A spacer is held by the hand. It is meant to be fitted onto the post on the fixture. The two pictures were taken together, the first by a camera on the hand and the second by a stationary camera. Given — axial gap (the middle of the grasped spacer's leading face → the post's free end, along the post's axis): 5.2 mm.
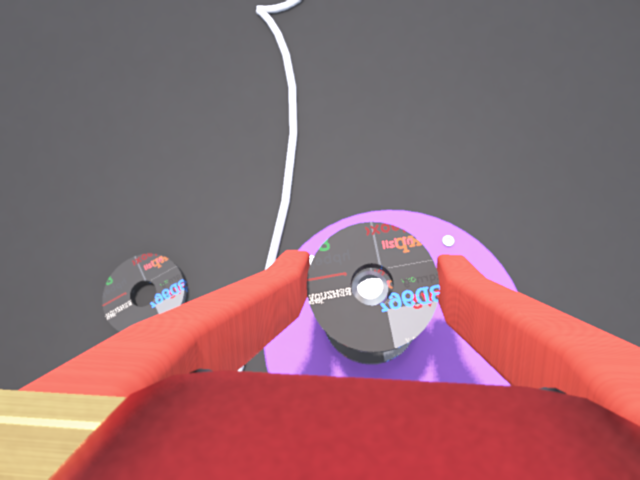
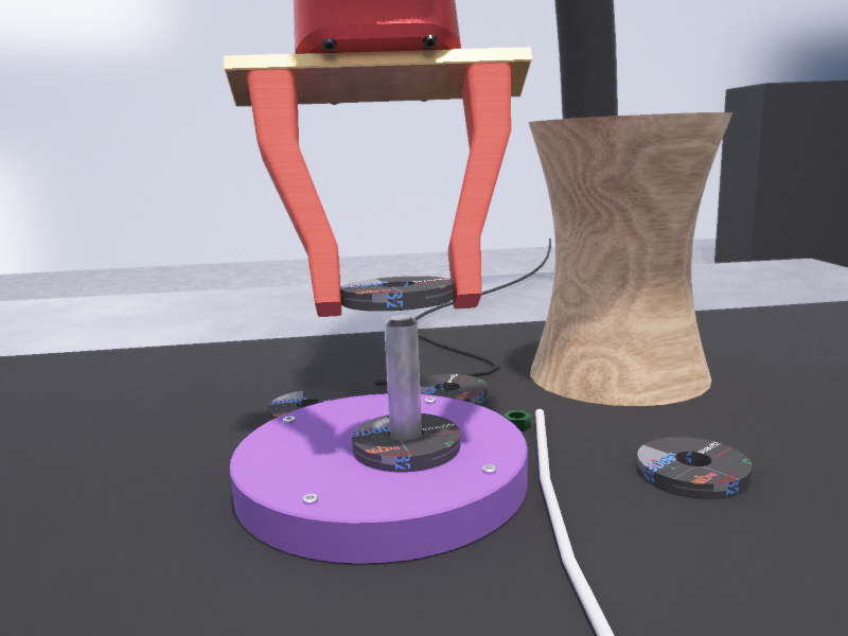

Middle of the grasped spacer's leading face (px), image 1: (371, 287)
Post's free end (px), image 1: (370, 286)
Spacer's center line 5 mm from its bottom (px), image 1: (372, 284)
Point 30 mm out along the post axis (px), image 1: (370, 254)
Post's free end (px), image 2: (400, 317)
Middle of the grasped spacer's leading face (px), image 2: (397, 300)
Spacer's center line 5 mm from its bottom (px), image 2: (396, 285)
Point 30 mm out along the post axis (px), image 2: (396, 223)
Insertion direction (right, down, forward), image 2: [0.04, 0.97, 0.25]
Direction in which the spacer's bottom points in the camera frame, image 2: [0.05, 0.98, 0.20]
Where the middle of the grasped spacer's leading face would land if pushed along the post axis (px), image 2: (398, 316)
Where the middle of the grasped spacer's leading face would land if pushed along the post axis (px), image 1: (371, 292)
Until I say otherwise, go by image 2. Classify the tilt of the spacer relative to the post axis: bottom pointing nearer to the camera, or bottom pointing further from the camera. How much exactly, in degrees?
3 degrees nearer
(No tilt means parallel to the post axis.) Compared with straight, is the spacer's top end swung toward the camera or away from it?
The top end is swung away from the camera.
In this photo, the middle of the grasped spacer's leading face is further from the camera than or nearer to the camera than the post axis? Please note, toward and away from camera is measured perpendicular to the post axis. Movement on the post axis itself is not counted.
Further
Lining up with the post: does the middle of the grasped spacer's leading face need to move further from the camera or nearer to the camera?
Nearer
